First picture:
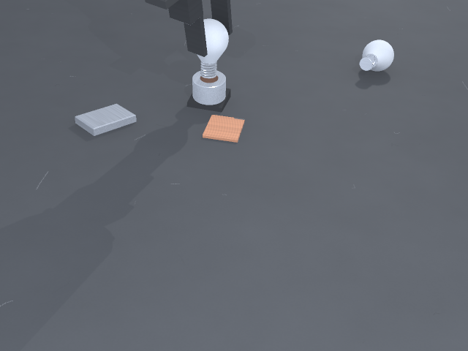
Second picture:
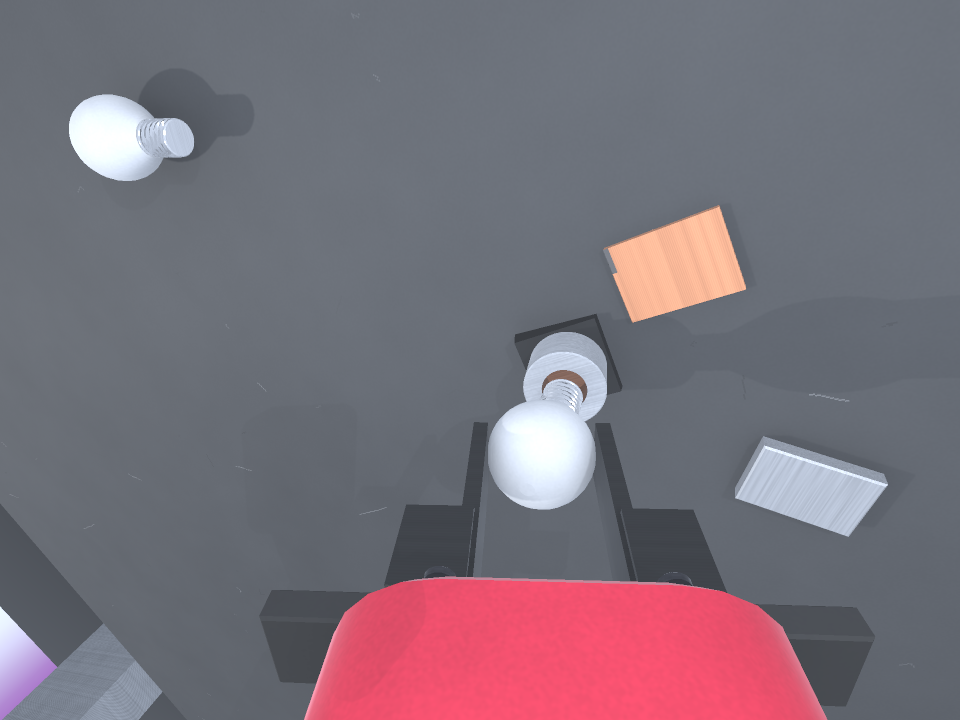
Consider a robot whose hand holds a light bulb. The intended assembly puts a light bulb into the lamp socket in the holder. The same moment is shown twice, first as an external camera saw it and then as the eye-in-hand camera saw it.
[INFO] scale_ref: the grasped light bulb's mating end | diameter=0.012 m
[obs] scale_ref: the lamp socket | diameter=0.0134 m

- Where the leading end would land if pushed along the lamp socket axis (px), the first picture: [208, 77]
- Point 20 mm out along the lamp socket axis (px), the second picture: [559, 426]
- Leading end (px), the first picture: [208, 75]
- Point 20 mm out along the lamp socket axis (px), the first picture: [209, 53]
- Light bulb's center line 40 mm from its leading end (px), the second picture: [528, 486]

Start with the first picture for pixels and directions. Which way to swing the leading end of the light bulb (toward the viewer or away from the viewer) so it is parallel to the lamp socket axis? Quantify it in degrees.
Away, 8.4 degrees

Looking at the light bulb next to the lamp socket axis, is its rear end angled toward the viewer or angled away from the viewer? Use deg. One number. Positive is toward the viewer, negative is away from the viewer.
-8.4
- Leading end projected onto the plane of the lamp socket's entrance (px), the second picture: [564, 392]

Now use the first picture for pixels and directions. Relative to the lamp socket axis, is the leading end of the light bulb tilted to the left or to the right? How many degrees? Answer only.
Left, 1.4 degrees
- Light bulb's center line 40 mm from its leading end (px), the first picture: [209, 21]

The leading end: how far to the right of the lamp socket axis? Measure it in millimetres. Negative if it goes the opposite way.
-1
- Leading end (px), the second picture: [563, 395]

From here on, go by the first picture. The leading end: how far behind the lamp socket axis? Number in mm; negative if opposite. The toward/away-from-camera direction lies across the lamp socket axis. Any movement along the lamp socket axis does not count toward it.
0
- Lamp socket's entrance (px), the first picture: [209, 78]
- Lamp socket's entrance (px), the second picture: [564, 390]

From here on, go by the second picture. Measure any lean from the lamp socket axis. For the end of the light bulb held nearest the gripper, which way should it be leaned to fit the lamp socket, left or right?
right
